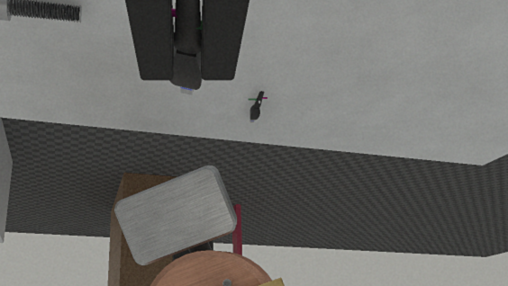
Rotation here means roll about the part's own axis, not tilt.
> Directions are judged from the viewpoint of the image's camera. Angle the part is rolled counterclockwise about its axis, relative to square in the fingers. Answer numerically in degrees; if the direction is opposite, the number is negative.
-12

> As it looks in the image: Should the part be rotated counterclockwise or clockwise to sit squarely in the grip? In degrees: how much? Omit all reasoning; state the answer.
counterclockwise, 12 degrees
